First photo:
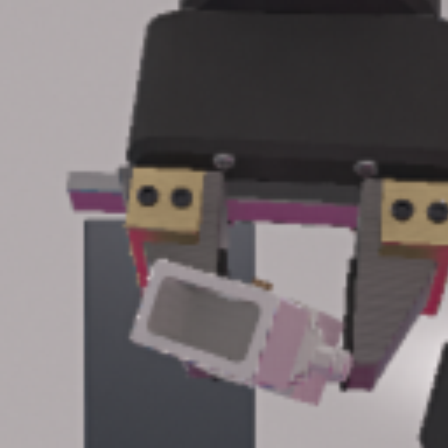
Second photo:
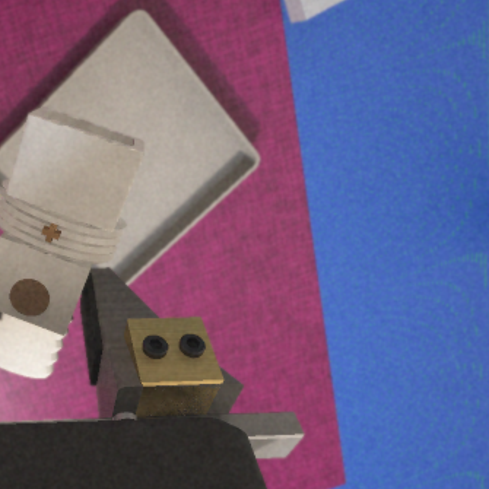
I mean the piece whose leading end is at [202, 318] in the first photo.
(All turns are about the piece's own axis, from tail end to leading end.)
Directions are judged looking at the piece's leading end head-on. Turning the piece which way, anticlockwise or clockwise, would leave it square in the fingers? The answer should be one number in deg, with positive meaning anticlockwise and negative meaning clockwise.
15
